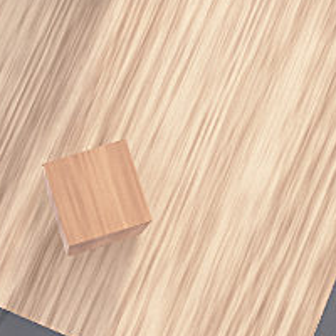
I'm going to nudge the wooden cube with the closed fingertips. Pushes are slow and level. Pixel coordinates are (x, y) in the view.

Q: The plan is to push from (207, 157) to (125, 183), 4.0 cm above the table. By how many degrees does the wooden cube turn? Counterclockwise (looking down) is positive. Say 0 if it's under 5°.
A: 0
